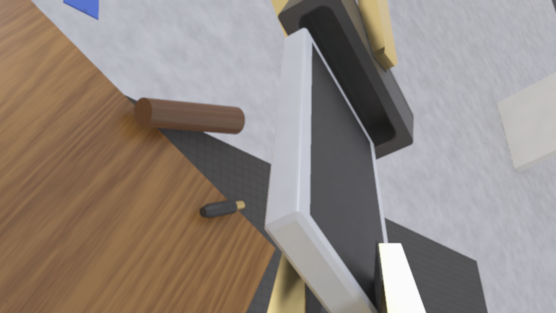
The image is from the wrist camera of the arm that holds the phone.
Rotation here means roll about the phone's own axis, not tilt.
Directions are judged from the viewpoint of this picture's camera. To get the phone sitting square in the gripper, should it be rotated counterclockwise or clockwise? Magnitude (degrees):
Clockwise, 29 degrees
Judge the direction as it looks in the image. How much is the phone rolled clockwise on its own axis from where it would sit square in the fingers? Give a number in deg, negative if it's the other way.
-29
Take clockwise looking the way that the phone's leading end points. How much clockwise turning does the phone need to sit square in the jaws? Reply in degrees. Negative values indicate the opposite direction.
+29
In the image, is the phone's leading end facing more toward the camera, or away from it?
Away
